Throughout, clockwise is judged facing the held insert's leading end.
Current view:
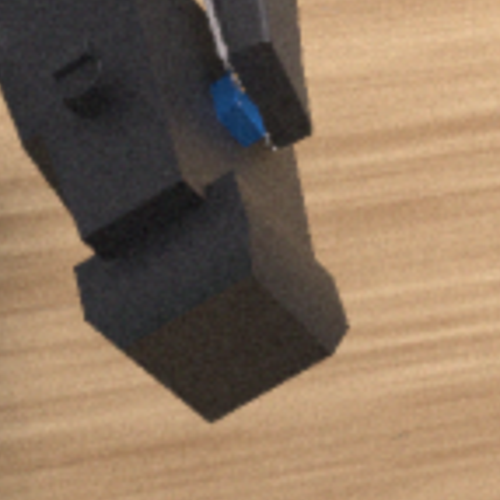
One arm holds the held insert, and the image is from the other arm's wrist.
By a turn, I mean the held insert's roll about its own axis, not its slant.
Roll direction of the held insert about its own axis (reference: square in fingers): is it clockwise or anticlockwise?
Anticlockwise
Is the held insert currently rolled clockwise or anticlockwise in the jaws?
Anticlockwise
